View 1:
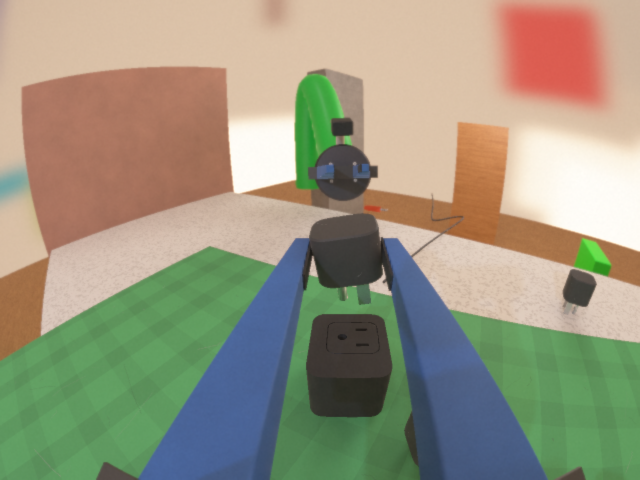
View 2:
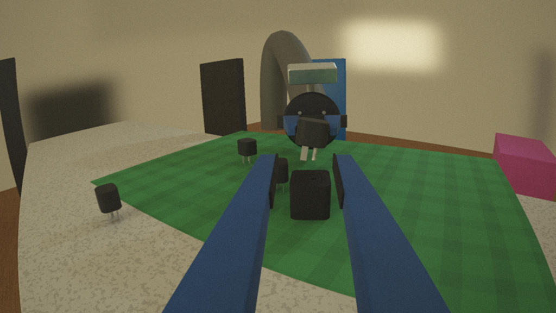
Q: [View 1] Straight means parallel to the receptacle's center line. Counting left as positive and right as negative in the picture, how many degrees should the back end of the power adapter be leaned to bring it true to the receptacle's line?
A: -9°

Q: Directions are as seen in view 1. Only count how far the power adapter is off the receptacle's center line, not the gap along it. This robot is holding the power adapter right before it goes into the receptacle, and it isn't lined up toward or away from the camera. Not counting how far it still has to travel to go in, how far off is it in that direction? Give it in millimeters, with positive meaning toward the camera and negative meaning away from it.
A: -5.4 mm

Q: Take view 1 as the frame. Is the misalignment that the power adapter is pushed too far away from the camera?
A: Yes

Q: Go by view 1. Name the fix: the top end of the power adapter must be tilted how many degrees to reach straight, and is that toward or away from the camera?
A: 3 degrees away from the camera
